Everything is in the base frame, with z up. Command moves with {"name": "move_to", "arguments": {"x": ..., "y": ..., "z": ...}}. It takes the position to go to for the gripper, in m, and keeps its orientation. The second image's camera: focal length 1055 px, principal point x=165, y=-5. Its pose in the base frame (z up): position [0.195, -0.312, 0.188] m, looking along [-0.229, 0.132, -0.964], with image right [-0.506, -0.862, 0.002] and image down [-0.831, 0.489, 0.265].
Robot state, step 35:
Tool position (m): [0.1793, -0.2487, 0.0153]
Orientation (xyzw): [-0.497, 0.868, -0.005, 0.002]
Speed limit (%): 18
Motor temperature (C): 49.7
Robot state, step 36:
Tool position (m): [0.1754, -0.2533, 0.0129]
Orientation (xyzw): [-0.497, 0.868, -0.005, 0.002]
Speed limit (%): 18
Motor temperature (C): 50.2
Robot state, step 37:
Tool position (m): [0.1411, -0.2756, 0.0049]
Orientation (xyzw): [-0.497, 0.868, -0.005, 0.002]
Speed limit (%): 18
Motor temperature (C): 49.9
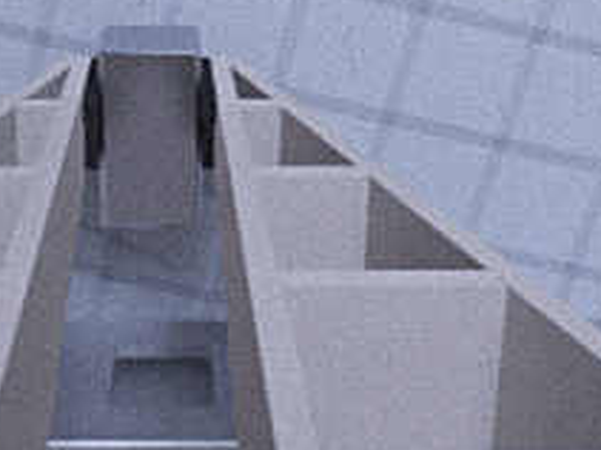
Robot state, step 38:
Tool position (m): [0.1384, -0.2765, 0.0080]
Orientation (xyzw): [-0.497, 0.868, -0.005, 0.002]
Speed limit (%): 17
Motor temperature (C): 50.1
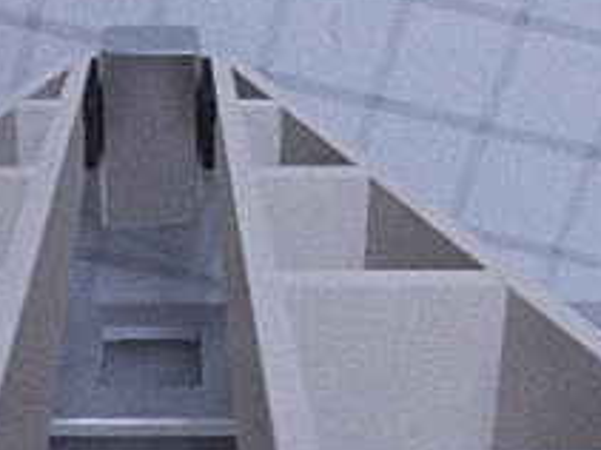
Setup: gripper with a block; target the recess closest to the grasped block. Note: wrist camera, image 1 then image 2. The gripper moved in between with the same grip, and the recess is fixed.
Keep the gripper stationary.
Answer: {"name": "move_to", "arguments": {"x": 0.1384, "y": -0.2765, "z": 0.0080}}

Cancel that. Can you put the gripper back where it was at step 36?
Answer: {"name": "move_to", "arguments": {"x": 0.1754, "y": -0.2533, "z": 0.0129}}

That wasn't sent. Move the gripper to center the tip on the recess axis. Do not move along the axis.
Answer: {"name": "move_to", "arguments": {"x": 0.1385, "y": -0.2763, "z": 0.0080}}
